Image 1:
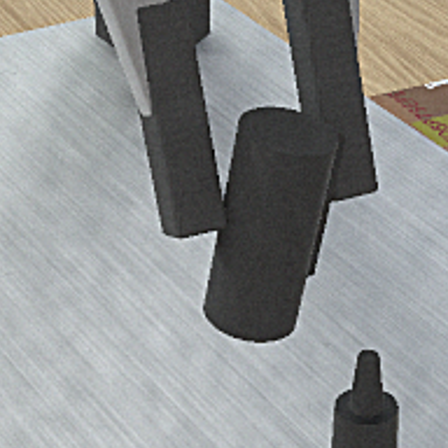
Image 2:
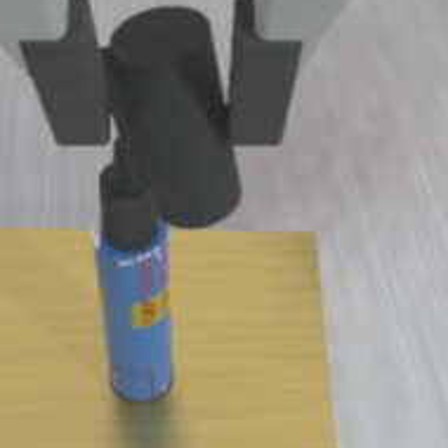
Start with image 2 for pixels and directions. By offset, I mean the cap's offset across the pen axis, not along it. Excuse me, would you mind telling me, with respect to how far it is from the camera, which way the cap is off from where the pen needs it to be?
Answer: Too near the camera
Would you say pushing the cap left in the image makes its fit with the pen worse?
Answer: No
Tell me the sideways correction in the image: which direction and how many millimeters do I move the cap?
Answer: Left, 12.8 mm
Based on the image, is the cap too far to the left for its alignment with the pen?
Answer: No
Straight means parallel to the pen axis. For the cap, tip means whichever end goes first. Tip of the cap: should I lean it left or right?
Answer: Left.
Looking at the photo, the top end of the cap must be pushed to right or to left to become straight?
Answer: right
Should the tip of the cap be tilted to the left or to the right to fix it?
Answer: The tip should be tilted to the left.
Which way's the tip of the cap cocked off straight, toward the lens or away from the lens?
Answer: Toward
